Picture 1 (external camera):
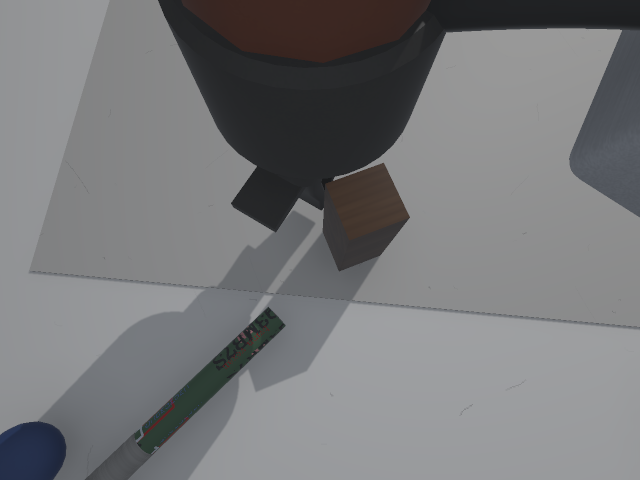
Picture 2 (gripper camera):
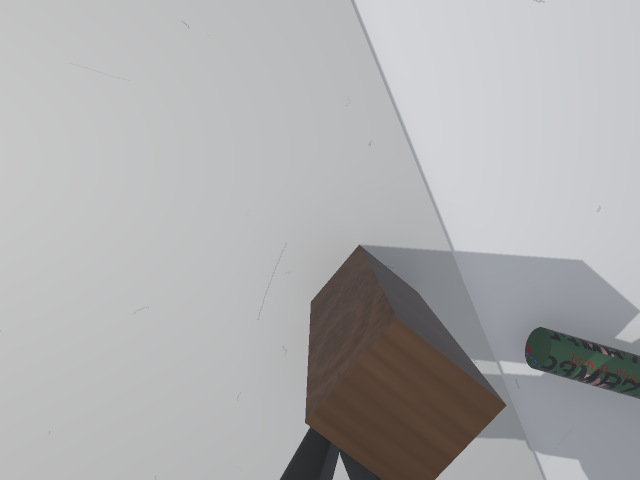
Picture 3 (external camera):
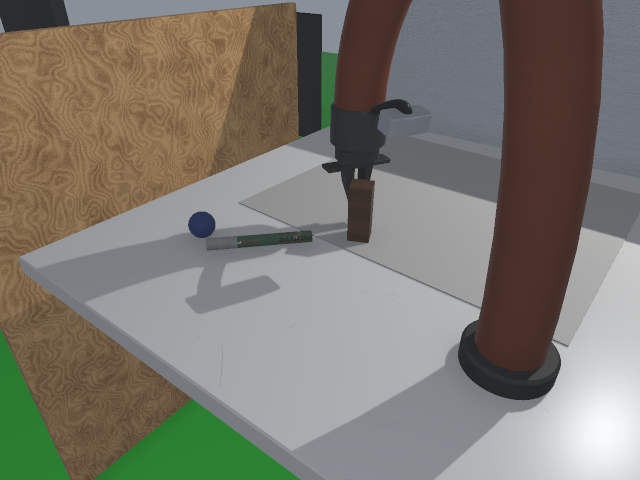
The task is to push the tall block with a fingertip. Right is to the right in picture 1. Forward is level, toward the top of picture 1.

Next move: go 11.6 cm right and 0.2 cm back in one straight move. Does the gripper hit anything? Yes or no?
Yes
